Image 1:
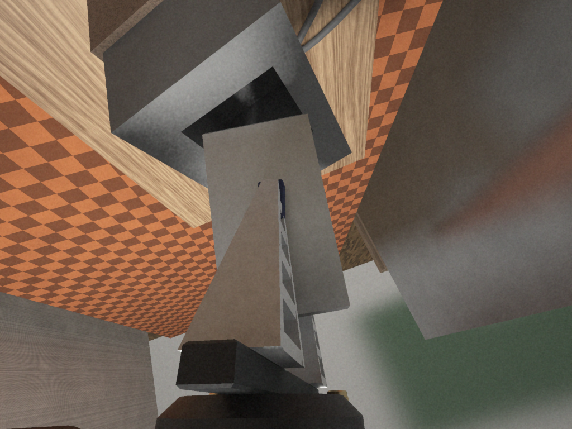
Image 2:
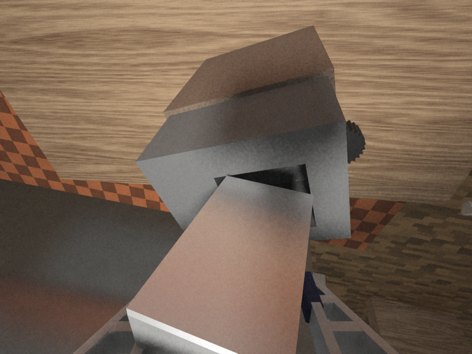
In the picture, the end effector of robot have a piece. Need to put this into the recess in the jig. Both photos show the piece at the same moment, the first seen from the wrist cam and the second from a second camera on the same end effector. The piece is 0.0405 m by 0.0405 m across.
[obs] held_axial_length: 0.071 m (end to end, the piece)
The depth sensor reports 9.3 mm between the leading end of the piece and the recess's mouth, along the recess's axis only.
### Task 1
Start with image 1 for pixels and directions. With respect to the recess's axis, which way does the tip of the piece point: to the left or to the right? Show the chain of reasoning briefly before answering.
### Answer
Tip at (262, 147)
10 mm back along its center line: (266, 168)
If it were straight, that would be at (269, 164)
The difference has a component of 4.6 px to the left
At about 2.32 px/mm, that's 4.6 / 2.32 = 2.0 mm
Its back end leans asin(2.0 / 10) = 12° that way, so its tip points to the right
Answer: Right

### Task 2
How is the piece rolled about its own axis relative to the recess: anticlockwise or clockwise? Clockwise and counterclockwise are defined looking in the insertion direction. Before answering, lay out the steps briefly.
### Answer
Across its tip, its midline runs from (219, 156) to (305, 139)
Matched to the recess, that would run from (225, 161) to (303, 132)
So it's rolled about 19° clockwise
Answer: Clockwise

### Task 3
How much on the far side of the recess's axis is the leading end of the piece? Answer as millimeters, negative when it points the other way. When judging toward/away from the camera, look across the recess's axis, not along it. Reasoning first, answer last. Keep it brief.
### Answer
Image 1: tip at (262, 147), recess at (253, 131)
Image 2: tip at (263, 217), recess at (267, 203)
Let g be the gap along the axis, d the offset away from image 1's camera, and s the offset to the right in image 1
s ≈ 0.8 mm
In image 1 it looks 7.8 mm out along the axis: 0.73 g + 0.68 d = 7.8
In image 2 it looks -1.5 mm across the axis (right is positive): -1.0 d = -1.5
Solving: g = 9.3 mm, d = 1.5 mm
Answer: 1.5

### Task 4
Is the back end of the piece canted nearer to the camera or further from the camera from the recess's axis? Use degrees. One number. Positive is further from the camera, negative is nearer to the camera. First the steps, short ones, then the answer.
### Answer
Tip at (262, 147)
10 mm back along its center line: (266, 168)
If it were straight, that would be at (269, 164)
The difference has a component of 2.4 px further from the camera
At about 1.39 px/mm, that's 2.4 / 1.39 = 1.7 mm
Its back end leans asin(1.7 / 10) = 10° that way, so its tip points nearer to the camera
Answer: 10
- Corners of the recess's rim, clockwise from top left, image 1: (180, 131), (272, 66), (313, 131), (240, 176)
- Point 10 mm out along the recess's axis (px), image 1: (260, 147)
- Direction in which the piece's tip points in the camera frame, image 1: [-0.17, -0.95, 0.27]
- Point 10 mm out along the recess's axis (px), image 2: (266, 218)
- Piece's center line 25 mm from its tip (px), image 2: (250, 254)
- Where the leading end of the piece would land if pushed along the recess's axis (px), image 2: (264, 204)
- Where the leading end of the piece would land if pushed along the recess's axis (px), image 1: (256, 132)

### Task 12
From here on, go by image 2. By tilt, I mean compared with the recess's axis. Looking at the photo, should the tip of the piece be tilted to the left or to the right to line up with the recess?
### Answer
To the left.

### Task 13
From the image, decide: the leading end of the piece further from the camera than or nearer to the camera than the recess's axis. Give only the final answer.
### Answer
Further

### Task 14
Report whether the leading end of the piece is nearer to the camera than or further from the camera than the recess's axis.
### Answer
Further
